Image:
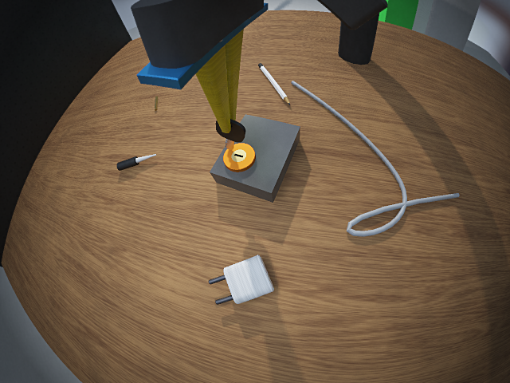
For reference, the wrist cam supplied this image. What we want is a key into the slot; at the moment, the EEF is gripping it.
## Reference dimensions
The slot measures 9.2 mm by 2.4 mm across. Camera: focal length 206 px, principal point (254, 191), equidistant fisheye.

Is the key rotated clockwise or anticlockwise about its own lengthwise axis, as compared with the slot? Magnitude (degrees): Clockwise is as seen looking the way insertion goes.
Can't tell exactly from this view: somewhere between 11 deg clockwise and 23 deg anticlockwise. A closer look or another angle would help.
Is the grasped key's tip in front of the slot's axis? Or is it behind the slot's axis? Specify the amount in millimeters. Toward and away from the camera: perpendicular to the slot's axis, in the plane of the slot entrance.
12 mm behind
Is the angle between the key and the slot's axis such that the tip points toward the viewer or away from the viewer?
away
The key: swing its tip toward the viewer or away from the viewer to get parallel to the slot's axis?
toward
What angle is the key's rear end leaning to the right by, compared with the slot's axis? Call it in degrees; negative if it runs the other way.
13
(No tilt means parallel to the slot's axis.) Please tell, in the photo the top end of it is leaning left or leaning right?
right
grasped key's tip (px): (229, 148)
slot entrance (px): (238, 155)
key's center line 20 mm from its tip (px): (229, 137)
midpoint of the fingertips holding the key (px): (228, 127)
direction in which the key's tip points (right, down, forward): [-0.14, 0.32, 0.94]
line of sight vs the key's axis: 30 deg
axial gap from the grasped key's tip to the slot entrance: 1 mm
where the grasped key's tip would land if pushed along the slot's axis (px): (229, 149)
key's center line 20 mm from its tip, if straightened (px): (223, 136)
